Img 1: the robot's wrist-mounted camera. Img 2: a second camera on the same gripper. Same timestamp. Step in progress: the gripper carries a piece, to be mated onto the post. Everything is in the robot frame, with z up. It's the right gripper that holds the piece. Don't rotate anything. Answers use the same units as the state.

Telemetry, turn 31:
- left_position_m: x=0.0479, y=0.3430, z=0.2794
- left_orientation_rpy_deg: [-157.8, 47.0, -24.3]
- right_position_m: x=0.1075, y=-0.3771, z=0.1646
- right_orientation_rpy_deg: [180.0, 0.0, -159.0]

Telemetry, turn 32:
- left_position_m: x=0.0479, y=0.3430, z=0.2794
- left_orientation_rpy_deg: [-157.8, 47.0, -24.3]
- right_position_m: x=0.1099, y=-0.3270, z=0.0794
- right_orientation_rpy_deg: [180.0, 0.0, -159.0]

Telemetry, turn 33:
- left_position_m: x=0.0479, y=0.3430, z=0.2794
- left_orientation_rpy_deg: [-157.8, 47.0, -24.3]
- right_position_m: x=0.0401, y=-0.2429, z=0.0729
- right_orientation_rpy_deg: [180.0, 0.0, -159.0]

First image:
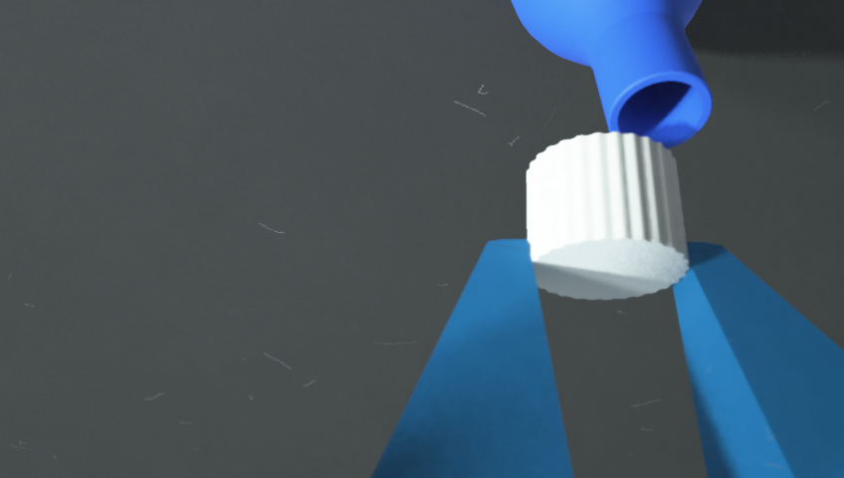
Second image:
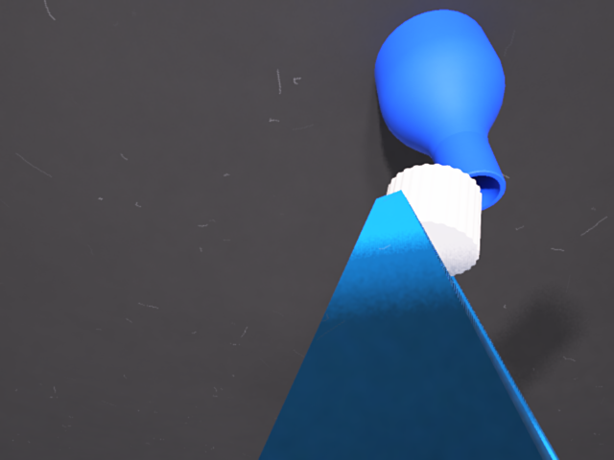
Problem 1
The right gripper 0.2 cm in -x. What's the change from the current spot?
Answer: x=-0.0020, y=0.0000, z=0.0000
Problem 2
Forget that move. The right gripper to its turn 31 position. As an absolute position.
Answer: x=0.1075, y=-0.3771, z=0.1646
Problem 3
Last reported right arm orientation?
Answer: [180.0, 0.0, -159.0]
